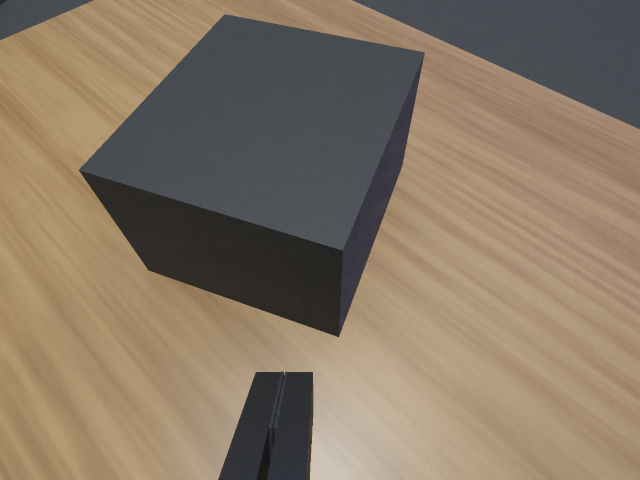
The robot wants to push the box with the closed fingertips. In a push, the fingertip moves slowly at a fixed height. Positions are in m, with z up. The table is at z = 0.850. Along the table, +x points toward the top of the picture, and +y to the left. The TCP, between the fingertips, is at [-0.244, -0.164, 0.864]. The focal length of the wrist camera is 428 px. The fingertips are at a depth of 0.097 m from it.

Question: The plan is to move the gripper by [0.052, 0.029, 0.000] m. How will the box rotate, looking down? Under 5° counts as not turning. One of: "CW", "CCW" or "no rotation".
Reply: CW
